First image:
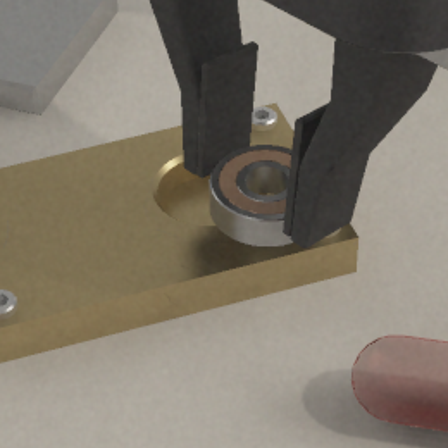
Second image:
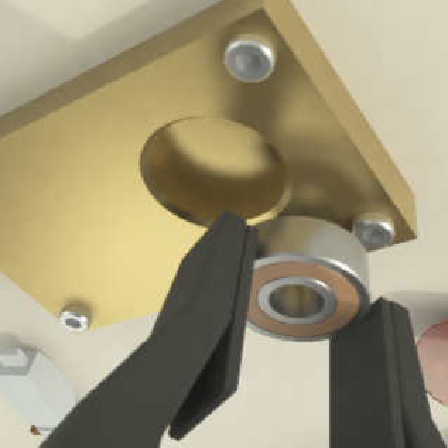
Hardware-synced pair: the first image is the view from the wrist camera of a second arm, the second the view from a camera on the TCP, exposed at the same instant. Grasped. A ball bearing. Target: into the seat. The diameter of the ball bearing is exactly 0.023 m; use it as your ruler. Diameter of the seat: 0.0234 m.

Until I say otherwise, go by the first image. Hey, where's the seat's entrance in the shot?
(209, 186)
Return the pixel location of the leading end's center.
(264, 207)
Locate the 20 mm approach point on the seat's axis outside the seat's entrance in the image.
(207, 113)
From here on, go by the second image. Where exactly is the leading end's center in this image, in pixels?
(298, 263)
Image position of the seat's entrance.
(215, 177)
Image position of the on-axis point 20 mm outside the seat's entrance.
(185, 276)
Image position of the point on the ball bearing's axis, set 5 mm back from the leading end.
(296, 289)
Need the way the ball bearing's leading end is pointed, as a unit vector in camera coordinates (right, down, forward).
[0.09, -0.62, 0.78]
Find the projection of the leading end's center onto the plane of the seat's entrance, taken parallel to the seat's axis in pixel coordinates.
(302, 233)
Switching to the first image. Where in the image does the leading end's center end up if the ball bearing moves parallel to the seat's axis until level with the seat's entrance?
(264, 230)
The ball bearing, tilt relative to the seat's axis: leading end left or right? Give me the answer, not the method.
Left
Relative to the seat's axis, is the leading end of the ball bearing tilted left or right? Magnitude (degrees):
3 degrees left
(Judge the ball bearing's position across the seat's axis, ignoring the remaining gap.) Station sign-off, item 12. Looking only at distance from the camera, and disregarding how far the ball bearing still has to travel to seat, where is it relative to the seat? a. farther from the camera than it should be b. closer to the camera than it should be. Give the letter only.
b
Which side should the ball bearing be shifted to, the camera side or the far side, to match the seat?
The far side, 14.5 mm.
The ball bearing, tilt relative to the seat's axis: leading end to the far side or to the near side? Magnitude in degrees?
1 degree to the far side
